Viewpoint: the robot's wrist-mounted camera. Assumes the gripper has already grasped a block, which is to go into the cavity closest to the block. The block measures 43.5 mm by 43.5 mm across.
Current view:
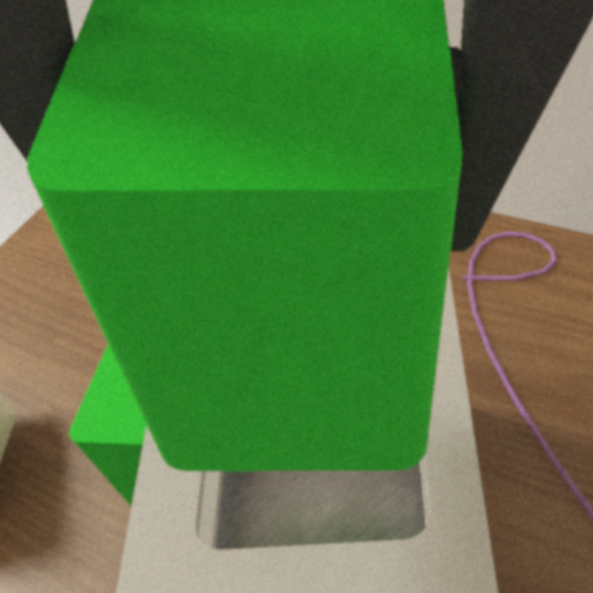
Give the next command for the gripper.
Swing the block's rear end 4 degrees away from the camera, pivoting on its leading end. Twist it 2 degrees counterclockwise, as seen from its rear end. Then slide it straight in.
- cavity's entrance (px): (313, 439)
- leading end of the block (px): (299, 355)
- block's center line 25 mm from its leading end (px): (287, 264)
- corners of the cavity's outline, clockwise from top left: (215, 357), (413, 346), (432, 538), (191, 551)
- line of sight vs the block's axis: 33 degrees
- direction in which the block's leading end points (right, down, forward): [0.01, 0.64, 0.77]
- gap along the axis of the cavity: 28.4 mm
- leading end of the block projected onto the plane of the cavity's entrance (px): (314, 440)
